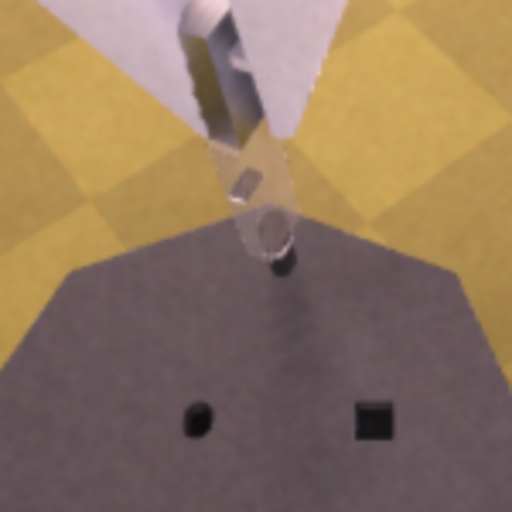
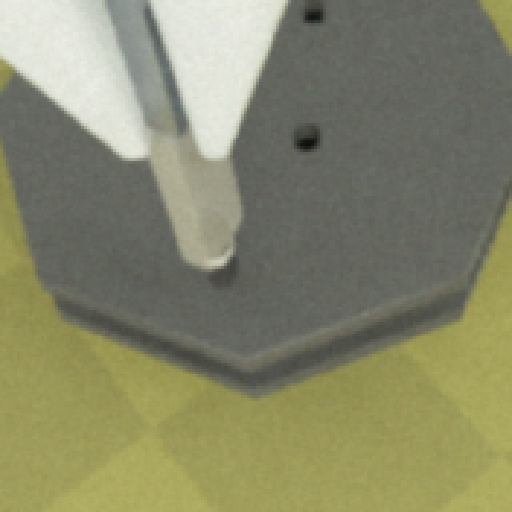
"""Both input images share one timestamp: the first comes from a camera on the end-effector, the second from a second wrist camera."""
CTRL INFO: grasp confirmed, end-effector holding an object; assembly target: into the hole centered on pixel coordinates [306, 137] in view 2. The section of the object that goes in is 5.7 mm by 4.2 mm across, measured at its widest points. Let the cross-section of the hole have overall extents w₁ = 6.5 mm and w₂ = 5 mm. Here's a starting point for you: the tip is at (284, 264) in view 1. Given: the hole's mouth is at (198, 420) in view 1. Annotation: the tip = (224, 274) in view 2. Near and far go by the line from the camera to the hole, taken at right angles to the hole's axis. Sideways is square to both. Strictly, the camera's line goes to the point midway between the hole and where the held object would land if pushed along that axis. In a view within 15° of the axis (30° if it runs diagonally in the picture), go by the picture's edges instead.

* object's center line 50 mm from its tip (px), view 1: (234, 102)
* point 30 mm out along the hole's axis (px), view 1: (155, 351)
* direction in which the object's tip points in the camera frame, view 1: [0.00, 0.53, 0.85]
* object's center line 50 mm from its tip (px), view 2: (171, 85)
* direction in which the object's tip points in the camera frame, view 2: [0.00, 0.53, 0.85]
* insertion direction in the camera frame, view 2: [0.01, 0.52, 0.85]
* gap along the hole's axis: 2.0 mm
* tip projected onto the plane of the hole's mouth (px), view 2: (226, 279)
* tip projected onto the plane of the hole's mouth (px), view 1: (285, 269)
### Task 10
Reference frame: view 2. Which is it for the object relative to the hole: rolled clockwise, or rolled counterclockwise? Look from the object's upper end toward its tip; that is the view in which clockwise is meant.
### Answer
clockwise
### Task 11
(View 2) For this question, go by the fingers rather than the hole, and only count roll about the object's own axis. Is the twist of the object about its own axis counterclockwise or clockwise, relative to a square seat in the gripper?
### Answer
clockwise
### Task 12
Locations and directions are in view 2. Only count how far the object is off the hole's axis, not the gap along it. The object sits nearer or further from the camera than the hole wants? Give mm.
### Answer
Nearer, 24.6 mm.
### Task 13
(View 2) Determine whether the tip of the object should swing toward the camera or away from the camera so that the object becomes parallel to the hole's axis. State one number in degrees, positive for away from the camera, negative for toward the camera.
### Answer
1
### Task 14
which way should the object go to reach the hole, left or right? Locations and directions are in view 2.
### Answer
right
